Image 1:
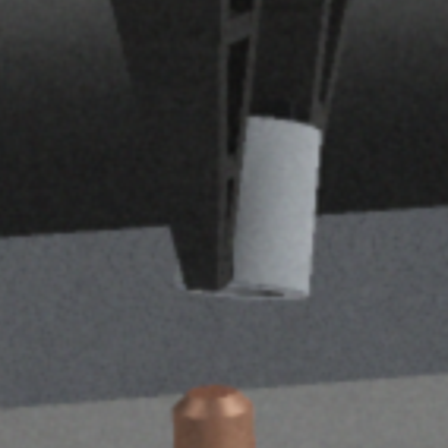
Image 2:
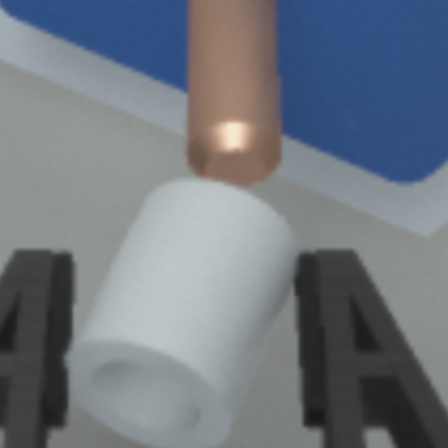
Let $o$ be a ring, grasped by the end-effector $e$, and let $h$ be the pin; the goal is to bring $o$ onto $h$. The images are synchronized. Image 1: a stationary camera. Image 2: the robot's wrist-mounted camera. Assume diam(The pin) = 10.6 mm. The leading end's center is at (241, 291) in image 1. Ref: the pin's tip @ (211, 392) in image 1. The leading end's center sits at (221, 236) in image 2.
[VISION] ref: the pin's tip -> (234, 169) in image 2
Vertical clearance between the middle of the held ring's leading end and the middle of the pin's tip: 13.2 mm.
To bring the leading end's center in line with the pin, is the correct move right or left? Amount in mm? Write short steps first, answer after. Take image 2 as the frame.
Leading end at (221, 236), pin at (234, 169)
Gap along the axis ≈ 13.2 mm
Pushed straight on, it lands at (220, 142)
Its miss has a component of 13.8 px left
Scale that way ≈ 9.14 px/mm
Offset = 13.8 / 9.14 = 1.5 mm
=> Right, 1.5 mm

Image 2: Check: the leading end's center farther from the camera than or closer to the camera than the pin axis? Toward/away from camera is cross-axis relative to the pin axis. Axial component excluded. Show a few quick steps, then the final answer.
Image 2: leading end at (221, 236), pin at (234, 169)
Image 1: leading end at (241, 291), pin at (211, 392)
Let g be the gap along the axis, d the offset away from image 2's camera, and s the offset to the right in image 2
s ≈ -1.5 mm
In image 2 it looks 7.0 mm out along the axis: 0.74 g + 0.67 d = 7.0
In image 1 it looks 4.6 mm across the axis (right is positive): -0.95 d - 0.32 s = 4.6
Solving: g = 13.4 mm, d = -4.3 mm
=> Closer

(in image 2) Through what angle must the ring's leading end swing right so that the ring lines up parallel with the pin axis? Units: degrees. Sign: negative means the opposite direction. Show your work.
Leading end at (221, 236)
20 mm back along its center line: (151, 385)
If it were straight, that would be at (224, 397)
The difference has a component of 73.0 px left
At about 10.45 px/mm, that's 73.0 / 10.45 = 7.0 mm
Its rear end leans asin(7.0 / 20) = 20° that way, so its leading end points right
=> -20
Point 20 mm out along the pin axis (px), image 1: (203, 242)
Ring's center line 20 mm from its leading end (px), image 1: (253, 138)
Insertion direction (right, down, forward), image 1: [0.04, 0.96, 0.28]
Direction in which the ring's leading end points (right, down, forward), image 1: [-0.07, 1.00, -0.05]
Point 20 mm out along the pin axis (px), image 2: (238, 313)
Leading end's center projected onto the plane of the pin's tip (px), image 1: (246, 390)

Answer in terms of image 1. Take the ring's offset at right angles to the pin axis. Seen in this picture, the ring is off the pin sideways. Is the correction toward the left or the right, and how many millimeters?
Toward the left, 4.6 mm

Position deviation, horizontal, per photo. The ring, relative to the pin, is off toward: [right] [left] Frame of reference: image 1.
Right

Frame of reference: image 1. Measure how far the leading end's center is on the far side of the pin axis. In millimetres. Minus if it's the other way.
0.1
